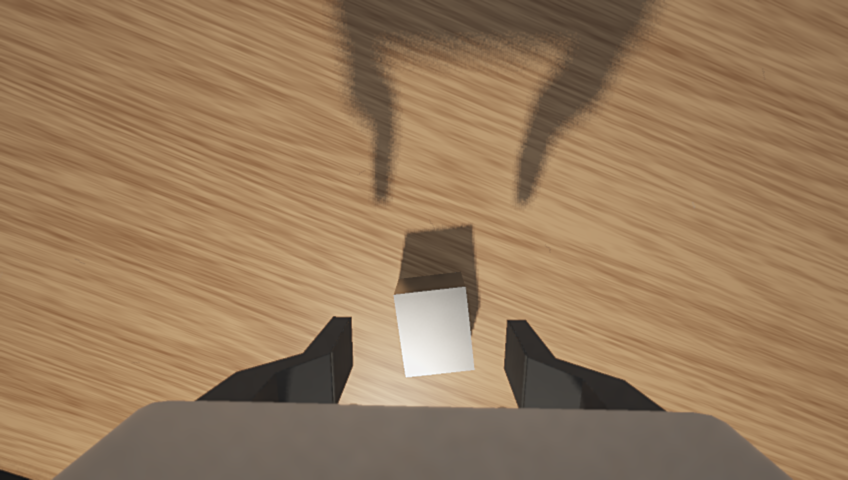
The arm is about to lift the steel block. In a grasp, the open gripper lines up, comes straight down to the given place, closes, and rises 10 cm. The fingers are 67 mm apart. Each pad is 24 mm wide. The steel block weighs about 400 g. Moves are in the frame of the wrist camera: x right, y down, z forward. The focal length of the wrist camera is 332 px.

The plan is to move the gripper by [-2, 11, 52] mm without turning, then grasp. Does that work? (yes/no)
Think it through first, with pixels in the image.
Open fingertips: [367, 332] and [479, 335]
Their height above the table: 13 mm
Way in: clear.
The fingers overlap it by 15 mm from their tips.
Width at the pads: 38 mm
Once gripped, the pads press on it head-on.
Weight: about 400 g
Center of mass: [434, 322], 8 mm horizontally from the middle of where it's gripped
The pads can hold that.
Answer: yes

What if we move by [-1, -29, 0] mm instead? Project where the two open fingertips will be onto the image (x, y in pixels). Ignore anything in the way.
[350, 276] and [502, 278]

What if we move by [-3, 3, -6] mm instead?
[342, 353] and [500, 356]

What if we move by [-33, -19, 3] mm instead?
[281, 296] and [430, 299]

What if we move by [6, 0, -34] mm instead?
[350, 372] and [549, 376]
